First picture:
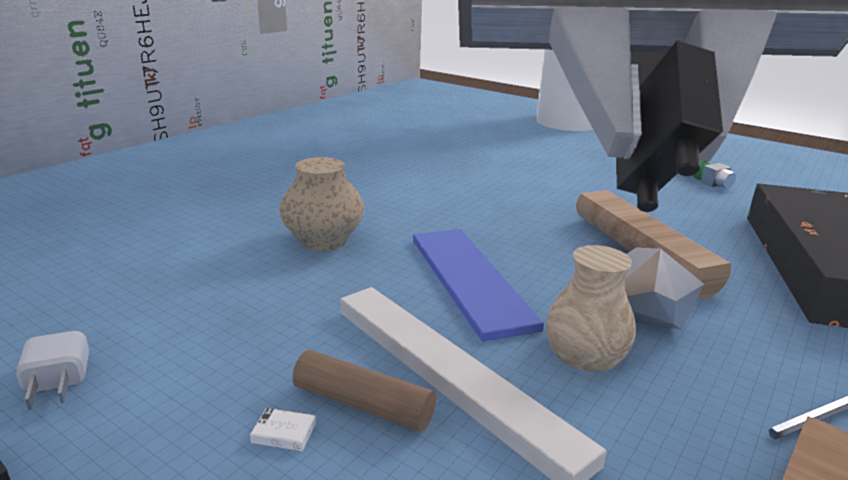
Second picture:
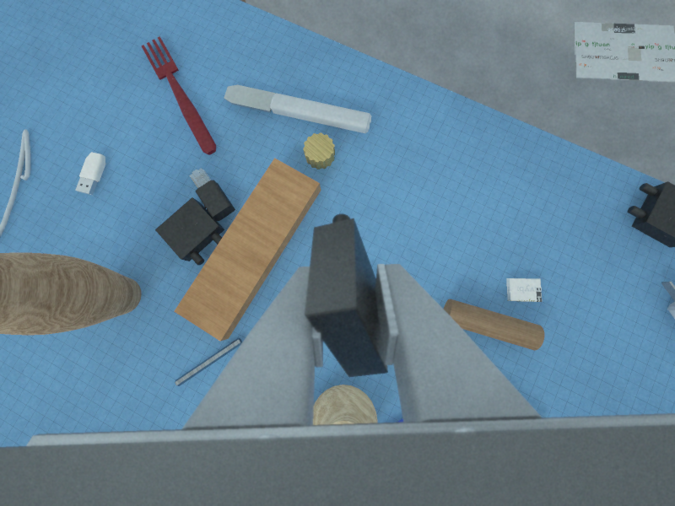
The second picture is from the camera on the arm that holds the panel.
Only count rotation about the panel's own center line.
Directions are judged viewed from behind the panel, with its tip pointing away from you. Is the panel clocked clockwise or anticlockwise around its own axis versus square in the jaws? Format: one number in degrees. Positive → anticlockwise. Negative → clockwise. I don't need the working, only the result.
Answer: 16.9

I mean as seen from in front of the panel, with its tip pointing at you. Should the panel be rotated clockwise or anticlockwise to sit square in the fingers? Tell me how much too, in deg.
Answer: 16.9 deg anticlockwise

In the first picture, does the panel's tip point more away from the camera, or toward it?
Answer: toward
